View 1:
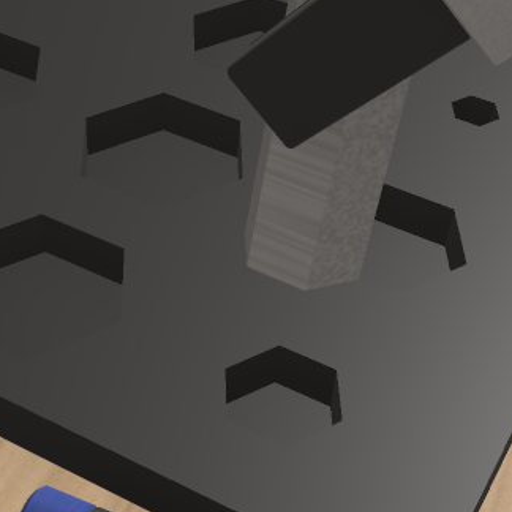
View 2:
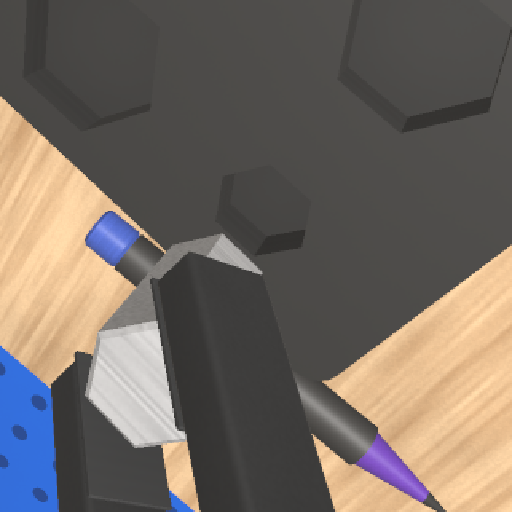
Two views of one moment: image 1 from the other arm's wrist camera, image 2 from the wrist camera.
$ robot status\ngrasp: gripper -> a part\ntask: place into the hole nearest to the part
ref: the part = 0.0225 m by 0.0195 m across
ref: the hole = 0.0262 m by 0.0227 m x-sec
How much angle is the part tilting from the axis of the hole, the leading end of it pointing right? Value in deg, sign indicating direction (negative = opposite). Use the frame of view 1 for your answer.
-5
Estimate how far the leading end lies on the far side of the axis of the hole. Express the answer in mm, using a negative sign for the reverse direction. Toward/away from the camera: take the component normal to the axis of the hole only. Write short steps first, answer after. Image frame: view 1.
View 1: leading end at (299, 259), hole at (282, 394)
View 2: leading end at (211, 281), hole at (261, 211)
Let g be the gap along the axis, d the offset away from view 1's camera, and s the offset to the right in view 1
s ≈ 0.0 mm
In view 1 it looks 23.8 mm out along the axis: 0.64 g + 0.77 d = 23.8
In view 2 it looks 18.3 mm out along the axis: 0.49 g - 0.85 d - 0.2 s = 18.3
Solving: g = 37.3 mm, d = -0.1 mm
Answer: -0.1
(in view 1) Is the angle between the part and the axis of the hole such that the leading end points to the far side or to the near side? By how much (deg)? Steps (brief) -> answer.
If it were straight, the part would be seen about 46° from end-on
It's seen about 59° from end-on
Its tail end leans 59 - 46 = 13° to the far side, so its leading end points to the near side
Answer: 13° to the near side
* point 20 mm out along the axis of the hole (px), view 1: (291, 325)
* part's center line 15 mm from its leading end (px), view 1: (316, 184)
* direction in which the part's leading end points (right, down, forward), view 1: [-0.14, 0.81, 0.57]
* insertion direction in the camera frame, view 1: [-0.03, 0.68, 0.73]
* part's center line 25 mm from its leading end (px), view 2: (185, 325)
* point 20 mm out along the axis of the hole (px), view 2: (236, 246)
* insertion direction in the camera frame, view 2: [0.46, -0.32, 0.83]
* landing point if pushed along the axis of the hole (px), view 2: (261, 211)
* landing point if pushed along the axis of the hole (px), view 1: (282, 394)
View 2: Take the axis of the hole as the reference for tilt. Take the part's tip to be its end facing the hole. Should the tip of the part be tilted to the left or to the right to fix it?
The tip should be tilted to the right.
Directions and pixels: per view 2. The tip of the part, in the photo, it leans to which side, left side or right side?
left
